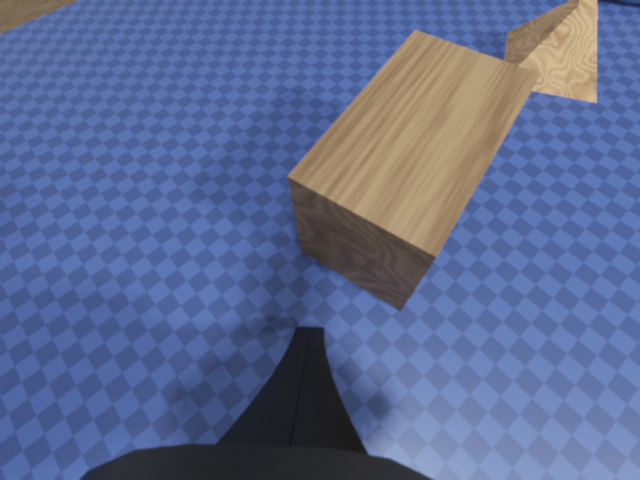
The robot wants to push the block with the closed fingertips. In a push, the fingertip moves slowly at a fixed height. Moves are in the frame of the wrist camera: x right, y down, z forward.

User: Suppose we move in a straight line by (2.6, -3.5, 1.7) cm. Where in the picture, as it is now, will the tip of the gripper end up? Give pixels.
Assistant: (364, 249)

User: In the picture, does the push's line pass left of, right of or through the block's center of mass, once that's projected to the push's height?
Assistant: Through it

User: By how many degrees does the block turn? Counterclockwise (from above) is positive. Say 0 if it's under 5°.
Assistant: 0
